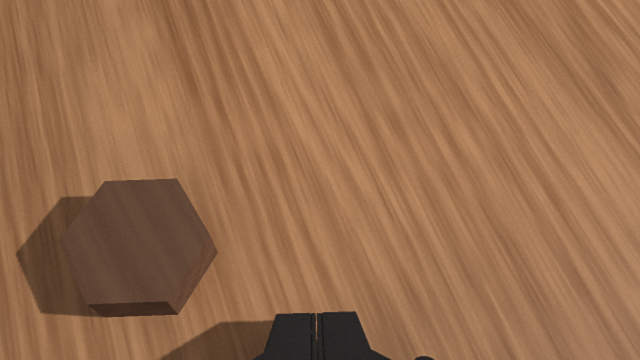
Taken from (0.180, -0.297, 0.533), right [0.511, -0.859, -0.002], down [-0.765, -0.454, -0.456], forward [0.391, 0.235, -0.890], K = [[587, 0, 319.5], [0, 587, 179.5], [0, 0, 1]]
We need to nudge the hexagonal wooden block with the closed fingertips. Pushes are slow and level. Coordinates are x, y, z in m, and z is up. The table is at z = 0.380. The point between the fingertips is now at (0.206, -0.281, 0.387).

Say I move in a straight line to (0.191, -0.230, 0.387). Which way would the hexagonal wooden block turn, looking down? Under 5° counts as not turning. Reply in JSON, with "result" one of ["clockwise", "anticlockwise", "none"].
{"result": "clockwise"}

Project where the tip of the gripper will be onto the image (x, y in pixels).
(114, 289)

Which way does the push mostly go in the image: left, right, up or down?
left

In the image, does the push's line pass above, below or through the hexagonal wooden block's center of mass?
Below it

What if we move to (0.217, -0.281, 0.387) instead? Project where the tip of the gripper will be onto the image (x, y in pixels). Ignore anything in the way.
(338, 302)
